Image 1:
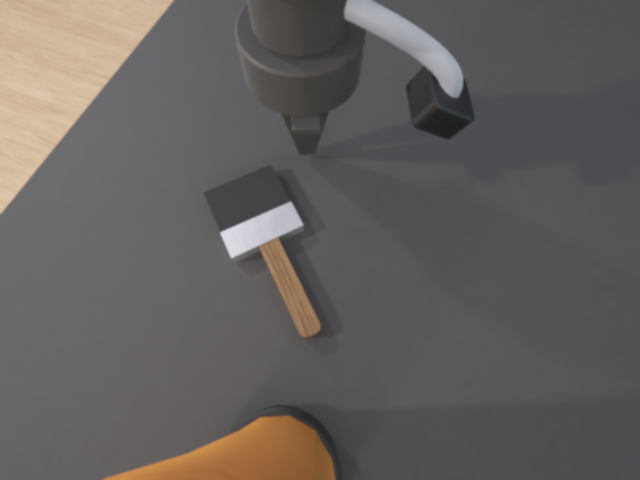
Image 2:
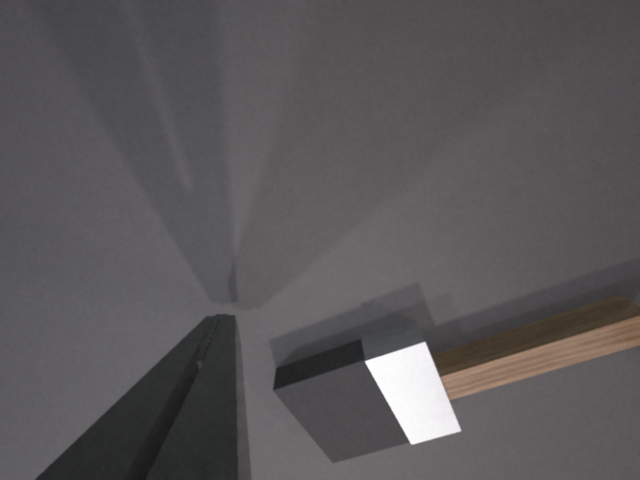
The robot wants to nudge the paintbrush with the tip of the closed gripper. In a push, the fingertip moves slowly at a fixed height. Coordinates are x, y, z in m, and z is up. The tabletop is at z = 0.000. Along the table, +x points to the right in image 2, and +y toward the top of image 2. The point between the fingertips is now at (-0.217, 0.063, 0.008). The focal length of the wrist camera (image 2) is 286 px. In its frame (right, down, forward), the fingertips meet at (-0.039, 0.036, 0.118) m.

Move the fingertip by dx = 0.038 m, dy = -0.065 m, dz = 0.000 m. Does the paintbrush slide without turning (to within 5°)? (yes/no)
no
